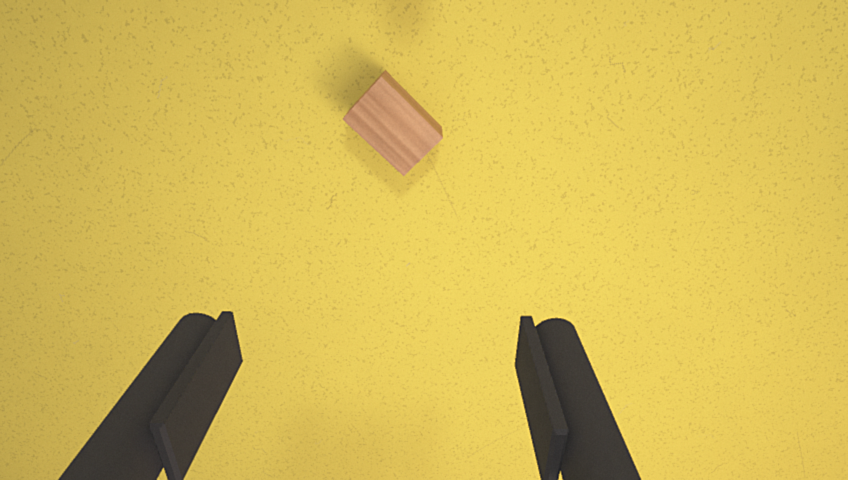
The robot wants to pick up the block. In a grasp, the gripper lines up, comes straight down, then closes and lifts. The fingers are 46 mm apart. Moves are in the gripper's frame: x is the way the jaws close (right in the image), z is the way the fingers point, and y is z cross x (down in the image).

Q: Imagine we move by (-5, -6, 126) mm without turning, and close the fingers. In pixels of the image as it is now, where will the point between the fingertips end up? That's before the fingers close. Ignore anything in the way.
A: (394, 122)

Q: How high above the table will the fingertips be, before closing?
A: 5 mm

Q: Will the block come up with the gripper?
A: Yes
